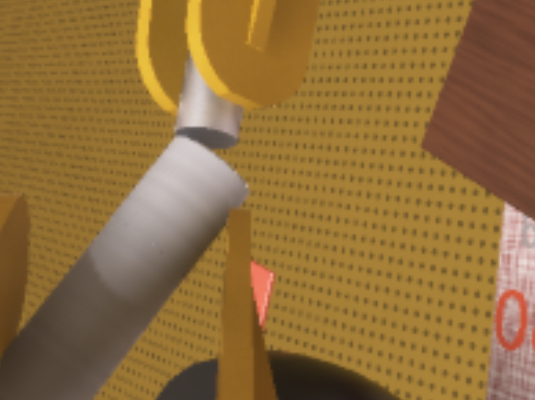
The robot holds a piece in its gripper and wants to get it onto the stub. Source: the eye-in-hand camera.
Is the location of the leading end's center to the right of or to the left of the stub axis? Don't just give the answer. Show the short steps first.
Leading end at [213, 164], stub at [205, 138]
Gap along the axis ≈ 3.2 mm
Pushed straight on, it lands at [216, 143]
Its miss has a component of 11.0 px right
Scale that way ≈ 6.92 px/mm
Offset = 11.0 / 6.92 = 1.6 mm
Answer: Right
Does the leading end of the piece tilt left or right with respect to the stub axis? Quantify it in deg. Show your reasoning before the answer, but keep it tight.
Leading end at [213, 164]
30 mm back along its center line: [77, 338]
If it were straight, that would be at [179, 380]
The difference has a component of 108.8 px left
At about 7.55 px/mm, that's 108.8 / 7.55 = 14.4 mm
Its rear end leans asin(14.4 / 30) = 29° that way, so its leading end points right
Answer: 29° right
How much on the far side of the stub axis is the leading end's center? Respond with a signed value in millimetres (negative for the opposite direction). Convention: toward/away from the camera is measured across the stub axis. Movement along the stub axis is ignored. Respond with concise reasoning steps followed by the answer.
Leading end at [213, 164], stub at [205, 138]
Gap along the axis ≈ 3.2 mm
Pushed straight on, it lands at [216, 143]
Its miss has a component of 3.6 px to the far side
Scale that way ≈ 2.23 px/mm
Offset = 3.6 / 2.23 = 1.6 mm
Answer: 1.6
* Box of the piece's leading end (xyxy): [176, 134, 250, 194]
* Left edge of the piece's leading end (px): [176, 137]
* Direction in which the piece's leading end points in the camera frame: [0.58, -0.73, 0.36]
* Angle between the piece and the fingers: 56°
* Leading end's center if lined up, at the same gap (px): [202, 159]
